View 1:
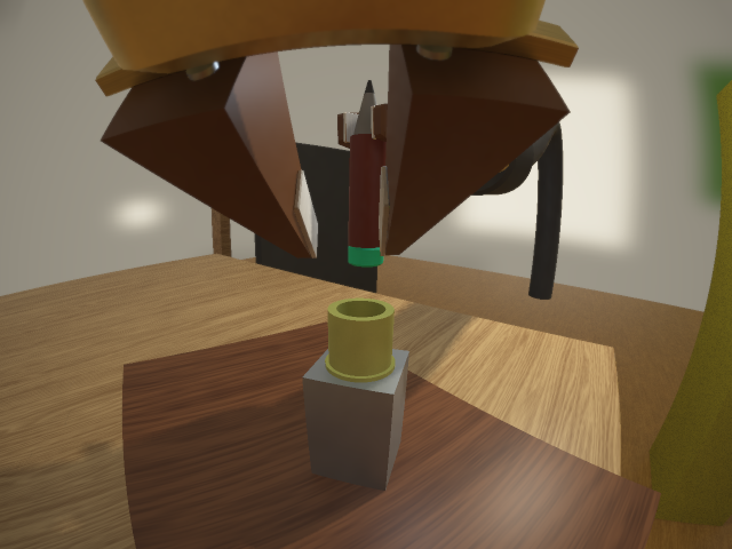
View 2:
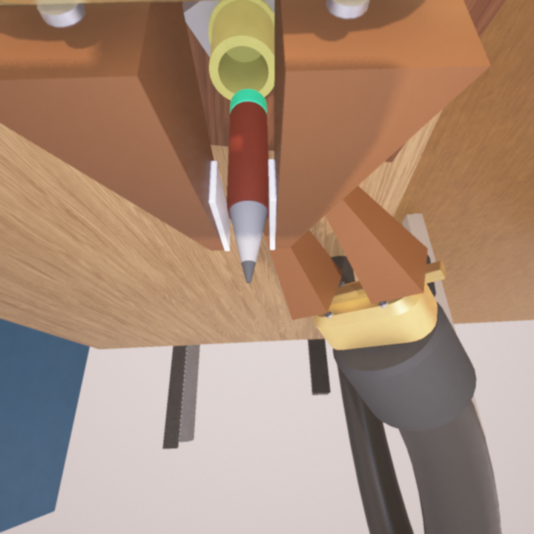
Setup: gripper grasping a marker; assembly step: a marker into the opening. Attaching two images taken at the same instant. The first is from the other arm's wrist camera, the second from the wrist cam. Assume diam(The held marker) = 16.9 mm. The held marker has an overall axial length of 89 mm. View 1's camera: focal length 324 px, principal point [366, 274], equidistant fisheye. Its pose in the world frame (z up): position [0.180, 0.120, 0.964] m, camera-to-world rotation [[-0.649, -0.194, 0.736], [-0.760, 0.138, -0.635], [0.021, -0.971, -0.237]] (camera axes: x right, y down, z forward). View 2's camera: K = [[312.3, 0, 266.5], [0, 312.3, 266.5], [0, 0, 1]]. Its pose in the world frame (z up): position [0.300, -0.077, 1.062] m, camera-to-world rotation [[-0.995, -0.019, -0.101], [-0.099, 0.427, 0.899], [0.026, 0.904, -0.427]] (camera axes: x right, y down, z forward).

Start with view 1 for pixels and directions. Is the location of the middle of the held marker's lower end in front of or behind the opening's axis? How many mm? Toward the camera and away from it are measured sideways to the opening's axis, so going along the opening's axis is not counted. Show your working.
View 1: leading end at [365, 263], opening at [361, 308]
View 2: leading end at [248, 104], opening at [243, 72]
Let g be the gap along the axis, d the offset away from view 1's camera, and s the offset to the right in view 1
s ≈ 1.8 mm
In view 1 it looks 21.4 mm out along the axis: 0.94 g + 0.34 d = 21.4
In view 2 it looks 12.4 mm out along the axis: 0.54 g - 0.56 d - 0.63 s = 12.4
Solving: g = 23.4 mm, d = -1.6 mm
Final answer: 1.6 mm in front
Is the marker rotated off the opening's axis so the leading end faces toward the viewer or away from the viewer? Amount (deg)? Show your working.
If it were straight, the marker would be seen about 78° from end-on
It's seen about 78° from end-on
Its back end leans 78 - 78 = 0°
Final answer: 0 degrees
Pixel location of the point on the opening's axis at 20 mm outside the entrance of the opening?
[361, 269]
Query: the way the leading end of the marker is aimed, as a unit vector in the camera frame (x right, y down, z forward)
[-0.02, 0.97, 0.24]
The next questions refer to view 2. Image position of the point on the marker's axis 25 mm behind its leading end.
[248, 144]
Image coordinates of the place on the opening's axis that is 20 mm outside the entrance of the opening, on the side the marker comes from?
[243, 100]
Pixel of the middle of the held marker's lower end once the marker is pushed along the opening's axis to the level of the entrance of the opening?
[248, 72]
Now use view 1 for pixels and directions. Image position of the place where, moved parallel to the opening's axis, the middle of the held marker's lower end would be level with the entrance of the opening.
[364, 309]
